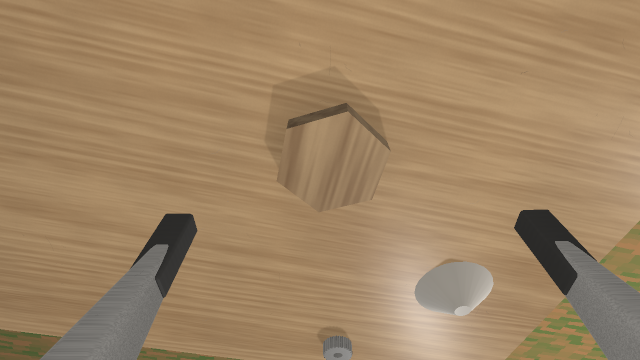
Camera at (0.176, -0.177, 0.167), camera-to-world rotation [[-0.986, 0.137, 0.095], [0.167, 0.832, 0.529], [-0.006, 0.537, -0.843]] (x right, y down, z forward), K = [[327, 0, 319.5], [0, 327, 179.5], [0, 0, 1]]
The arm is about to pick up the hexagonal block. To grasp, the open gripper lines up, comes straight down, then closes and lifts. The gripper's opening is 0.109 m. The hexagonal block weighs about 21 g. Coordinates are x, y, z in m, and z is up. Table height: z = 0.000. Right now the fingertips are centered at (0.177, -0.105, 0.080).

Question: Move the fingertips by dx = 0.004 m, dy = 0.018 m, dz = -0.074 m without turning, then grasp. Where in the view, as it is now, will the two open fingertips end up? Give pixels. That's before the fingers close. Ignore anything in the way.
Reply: (242, 162) and (437, 160)

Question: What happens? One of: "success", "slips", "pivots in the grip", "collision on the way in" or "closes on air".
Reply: success

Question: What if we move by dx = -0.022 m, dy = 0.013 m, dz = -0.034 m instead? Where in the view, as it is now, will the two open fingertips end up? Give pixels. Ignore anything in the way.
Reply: (277, 188) and (524, 185)

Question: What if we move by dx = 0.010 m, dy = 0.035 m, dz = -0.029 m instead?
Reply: (222, 242) and (452, 240)

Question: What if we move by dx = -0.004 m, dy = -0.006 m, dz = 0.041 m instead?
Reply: (145, 318) and (634, 316)

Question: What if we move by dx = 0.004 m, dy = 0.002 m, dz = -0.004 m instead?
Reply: (192, 220) and (497, 217)

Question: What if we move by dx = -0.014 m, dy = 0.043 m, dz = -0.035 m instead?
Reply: (277, 239) and (497, 237)

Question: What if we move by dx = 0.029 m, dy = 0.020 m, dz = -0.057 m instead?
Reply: (192, 188) and (398, 185)

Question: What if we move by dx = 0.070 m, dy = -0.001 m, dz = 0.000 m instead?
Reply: (10, 244) and (311, 241)
